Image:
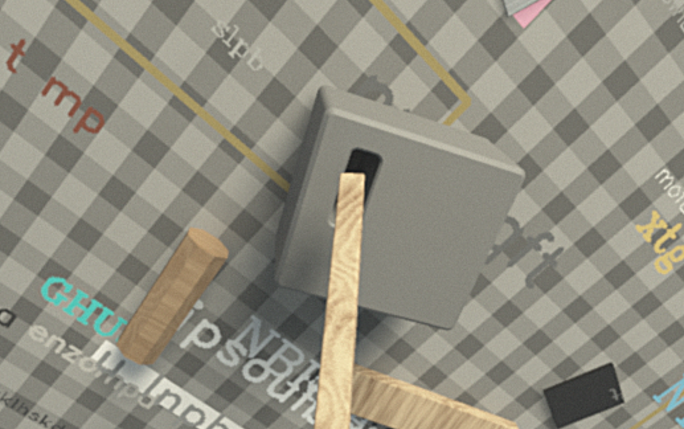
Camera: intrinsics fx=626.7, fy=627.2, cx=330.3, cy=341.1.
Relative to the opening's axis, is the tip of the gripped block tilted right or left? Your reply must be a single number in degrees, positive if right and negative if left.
13

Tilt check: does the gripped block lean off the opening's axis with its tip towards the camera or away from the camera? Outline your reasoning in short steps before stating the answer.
Tip at (351, 203)
50 mm back along its center line: (340, 340)
If it were straight, that would be at (373, 279)
The difference has a component of 56.2 px away from the camera
At about 3.95 px/mm, that's 56.2 / 3.95 = 14.2 mm
Its rear end leans asin(14.2 / 50) = 16° that way, so its tip points towards the camera
Final answer: Towards

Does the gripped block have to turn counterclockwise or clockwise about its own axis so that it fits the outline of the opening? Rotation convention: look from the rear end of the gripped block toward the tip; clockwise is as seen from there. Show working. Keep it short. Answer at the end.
Across its tip, its midline runs from (342, 203) to (360, 203)
Matched to the opening, that would run from (343, 200) to (360, 206)
So it's rolled about 18° counterclockwise
Final answer: Clockwise
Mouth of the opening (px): (354, 191)
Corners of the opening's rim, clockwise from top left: (352, 148), (382, 157), (356, 231), (328, 223)
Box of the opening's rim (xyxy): [328, 148, 382, 231]
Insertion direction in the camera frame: [-0.06, -0.51, 0.86]
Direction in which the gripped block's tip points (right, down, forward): [0.07, -0.77, 0.63]
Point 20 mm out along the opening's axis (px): (361, 213)
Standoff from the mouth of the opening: 13.0 mm
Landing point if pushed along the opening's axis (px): (347, 189)
